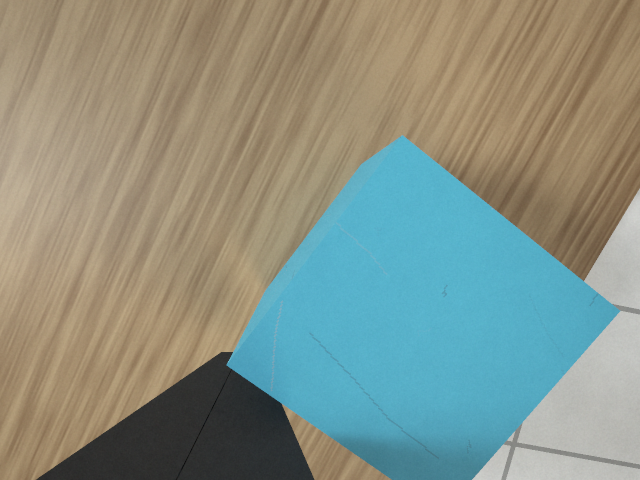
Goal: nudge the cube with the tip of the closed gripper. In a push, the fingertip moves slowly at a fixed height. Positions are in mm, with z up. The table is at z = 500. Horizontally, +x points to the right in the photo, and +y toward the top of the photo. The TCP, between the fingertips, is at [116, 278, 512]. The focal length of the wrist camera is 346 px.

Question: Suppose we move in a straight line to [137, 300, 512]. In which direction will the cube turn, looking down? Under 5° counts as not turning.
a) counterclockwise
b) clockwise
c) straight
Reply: b

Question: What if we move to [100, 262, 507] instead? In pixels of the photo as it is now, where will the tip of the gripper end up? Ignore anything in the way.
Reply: [186, 416]

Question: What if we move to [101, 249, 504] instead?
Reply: [198, 448]
